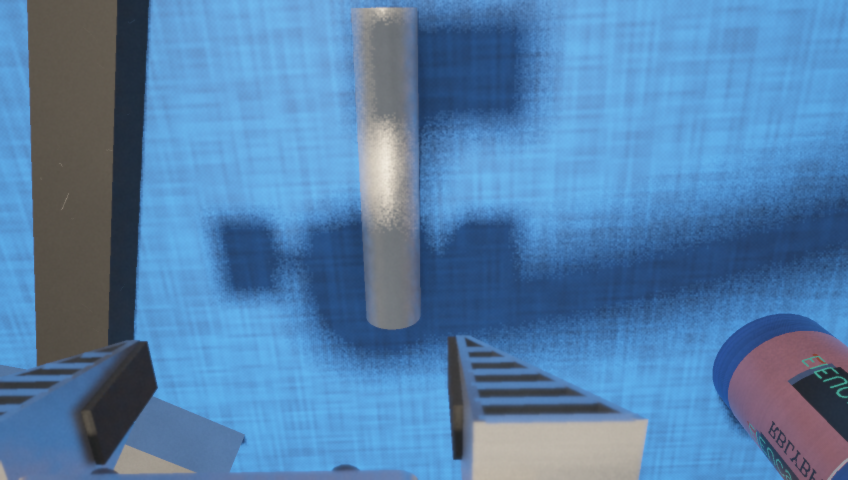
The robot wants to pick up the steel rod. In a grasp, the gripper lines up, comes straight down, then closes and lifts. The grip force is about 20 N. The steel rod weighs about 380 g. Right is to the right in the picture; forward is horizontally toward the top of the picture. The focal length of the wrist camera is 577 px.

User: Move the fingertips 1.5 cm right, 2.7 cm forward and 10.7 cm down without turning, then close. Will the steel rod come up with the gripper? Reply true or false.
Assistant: true
